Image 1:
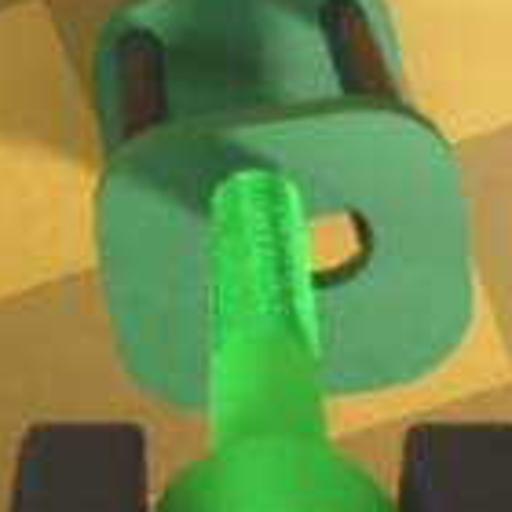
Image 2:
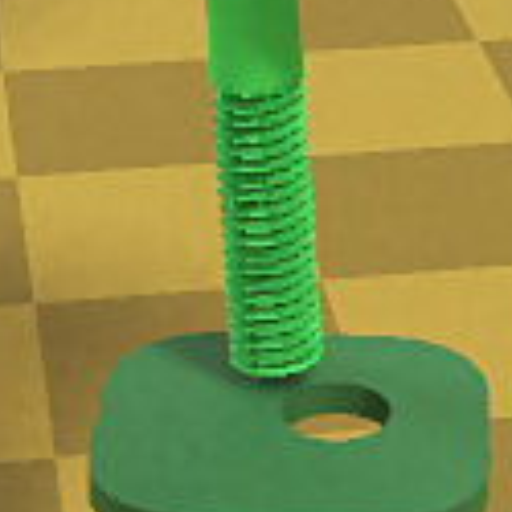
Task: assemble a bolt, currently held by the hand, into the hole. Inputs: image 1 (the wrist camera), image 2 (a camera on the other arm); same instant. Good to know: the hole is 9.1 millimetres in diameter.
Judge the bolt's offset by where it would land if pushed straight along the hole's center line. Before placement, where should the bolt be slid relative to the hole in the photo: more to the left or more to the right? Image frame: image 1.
It should be slid more to the right.

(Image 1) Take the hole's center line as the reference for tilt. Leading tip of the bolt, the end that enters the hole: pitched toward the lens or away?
Away

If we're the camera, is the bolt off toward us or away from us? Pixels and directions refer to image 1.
toward us

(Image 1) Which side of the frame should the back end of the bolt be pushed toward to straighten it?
Right

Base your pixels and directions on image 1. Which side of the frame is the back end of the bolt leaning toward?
Left

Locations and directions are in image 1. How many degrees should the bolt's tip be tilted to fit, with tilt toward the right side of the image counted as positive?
-4°
